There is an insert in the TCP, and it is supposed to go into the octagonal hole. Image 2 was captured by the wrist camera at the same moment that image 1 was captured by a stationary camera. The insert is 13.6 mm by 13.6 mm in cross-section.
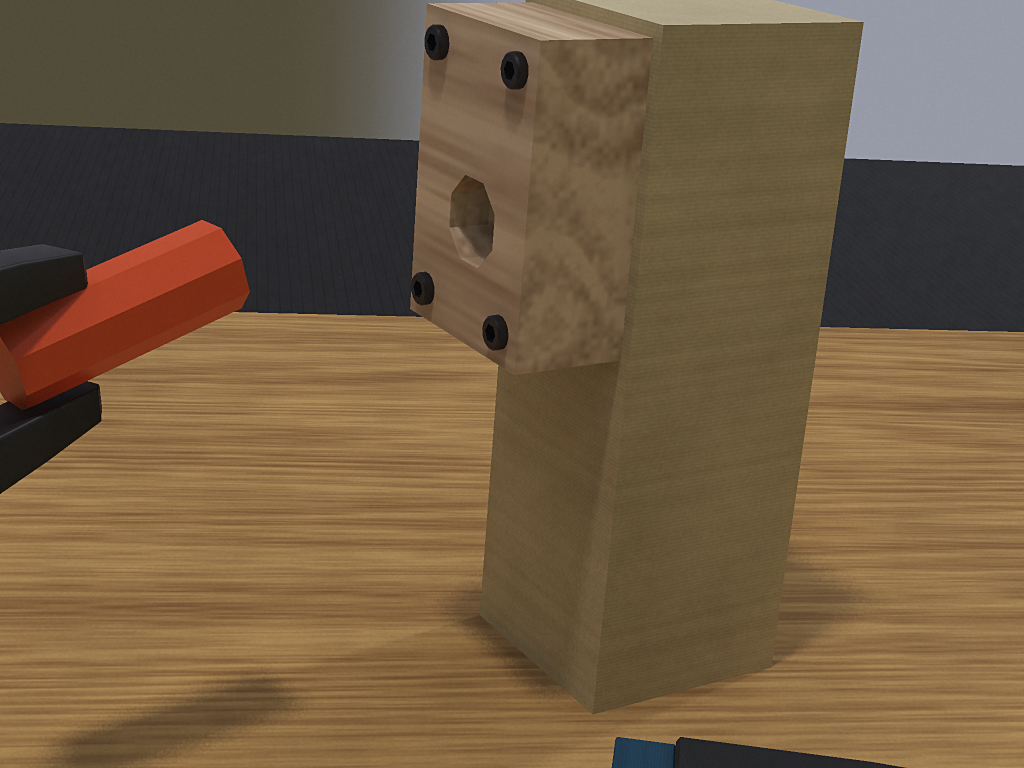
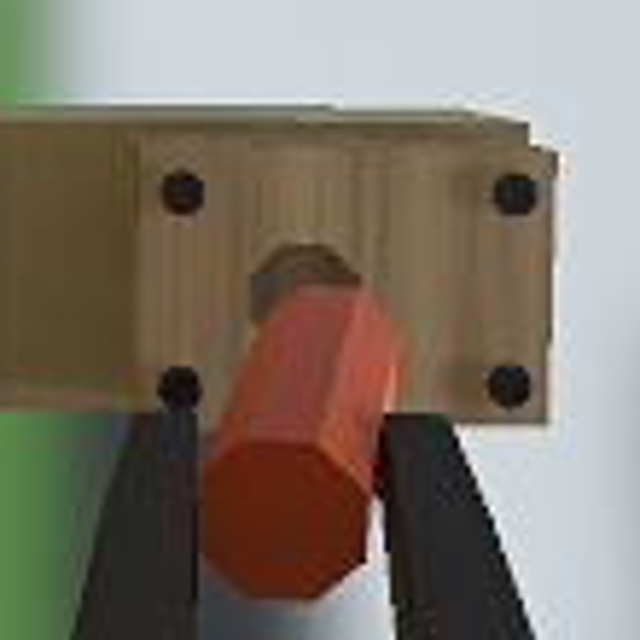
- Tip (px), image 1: [221, 264]
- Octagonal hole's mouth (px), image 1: [471, 221]
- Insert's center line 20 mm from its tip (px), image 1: [108, 315]
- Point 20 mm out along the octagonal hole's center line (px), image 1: [361, 230]
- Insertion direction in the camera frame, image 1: [0.85, -0.12, 0.51]
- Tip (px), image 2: [328, 351]
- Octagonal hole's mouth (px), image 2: [303, 300]
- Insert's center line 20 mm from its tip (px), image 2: [305, 431]
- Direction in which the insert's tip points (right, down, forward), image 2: [0.18, -0.25, 0.95]
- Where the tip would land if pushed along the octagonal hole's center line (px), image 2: [271, 282]
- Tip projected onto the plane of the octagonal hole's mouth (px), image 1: [463, 242]
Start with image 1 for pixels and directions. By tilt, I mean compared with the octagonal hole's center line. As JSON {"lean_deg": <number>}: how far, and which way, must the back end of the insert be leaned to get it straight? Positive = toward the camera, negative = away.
{"lean_deg": -4}
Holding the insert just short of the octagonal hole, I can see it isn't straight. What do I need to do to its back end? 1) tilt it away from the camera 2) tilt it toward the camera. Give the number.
1
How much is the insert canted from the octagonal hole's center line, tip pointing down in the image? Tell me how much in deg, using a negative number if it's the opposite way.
-17
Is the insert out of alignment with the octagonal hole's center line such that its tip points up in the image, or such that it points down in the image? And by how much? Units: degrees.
17° up
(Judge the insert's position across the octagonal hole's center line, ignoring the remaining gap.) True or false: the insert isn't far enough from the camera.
False
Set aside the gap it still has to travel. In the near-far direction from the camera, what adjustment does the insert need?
Move it nearer the camera.
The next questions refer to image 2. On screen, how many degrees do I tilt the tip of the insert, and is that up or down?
9°, down
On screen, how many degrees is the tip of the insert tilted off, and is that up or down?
9°, up
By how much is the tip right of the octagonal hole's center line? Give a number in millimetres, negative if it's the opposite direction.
-4.2
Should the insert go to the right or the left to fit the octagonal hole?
It should go to the right.
